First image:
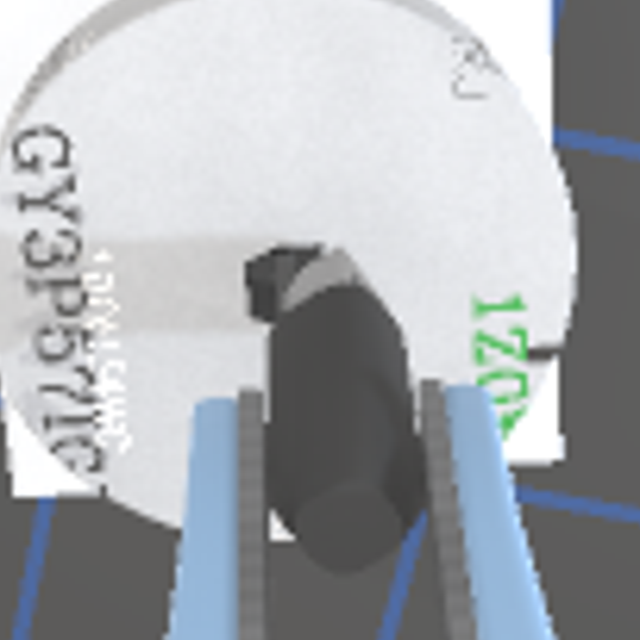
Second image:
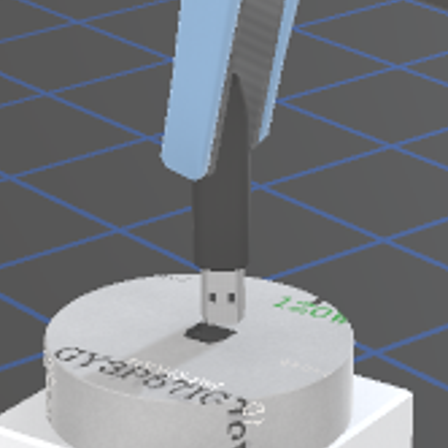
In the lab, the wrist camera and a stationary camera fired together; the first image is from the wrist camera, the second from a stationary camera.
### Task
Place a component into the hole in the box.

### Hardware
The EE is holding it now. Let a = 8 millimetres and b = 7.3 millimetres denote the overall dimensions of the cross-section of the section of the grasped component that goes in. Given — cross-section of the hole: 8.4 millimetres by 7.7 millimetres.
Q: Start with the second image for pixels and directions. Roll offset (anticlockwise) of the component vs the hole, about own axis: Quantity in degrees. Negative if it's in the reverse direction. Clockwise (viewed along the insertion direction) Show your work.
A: Across its tip, its midline runs from [202, 316] to [244, 316]
Matched to the hole, that would run from [205, 311] to [240, 321]
So it's rolled about 31° anticlockwise
So: 31

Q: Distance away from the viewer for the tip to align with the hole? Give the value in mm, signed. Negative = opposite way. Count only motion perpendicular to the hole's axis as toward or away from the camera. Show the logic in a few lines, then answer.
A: The second image: tip at [223, 316], hole at [208, 333]
The first image: tip at [332, 295], hole at [286, 287]
Let g be the gap along the axis, d the offset away from the second image's camera, and s the offset to the right in the second image
s ≈ 2.8 mm
In the second image it looks 3.2 mm out along the axis: 0.91 g + 0.41 d = 3.2
In the first image it looks 4.3 mm across the axis (right is positive): 0.87 d + 0.5 s = 4.3
Solving: g = 2.0 mm, d = 3.3 mm
So: -3.3

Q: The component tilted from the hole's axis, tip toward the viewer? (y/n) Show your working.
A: If it were straight, the component would be seen about 66° from end-on
It's seen about 63° from end-on
Its back end leans 66 - 63 = 3° toward the viewer, so its tip points away from the viewer
So: No

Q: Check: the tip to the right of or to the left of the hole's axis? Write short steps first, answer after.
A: Tip at [223, 316], hole at [208, 333]
Gap along the axis ≈ 2.0 mm
Pushed straight in, it lands at [223, 326]
Its miss has a component of 14.9 px to the right
Scale that way ≈ 5.3 px/mm
Offset = 14.9 / 5.3 = 2.8 mm
So: Right
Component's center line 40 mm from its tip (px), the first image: [345, 480]
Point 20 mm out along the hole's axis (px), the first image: [298, 365]
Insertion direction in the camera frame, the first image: [0.06, -0.34, 0.94]
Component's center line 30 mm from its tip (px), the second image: [220, 170]
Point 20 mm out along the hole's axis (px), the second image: [208, 234]
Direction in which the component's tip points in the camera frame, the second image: [0.03, 0.93, 0.38]
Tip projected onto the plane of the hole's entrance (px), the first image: [331, 288]
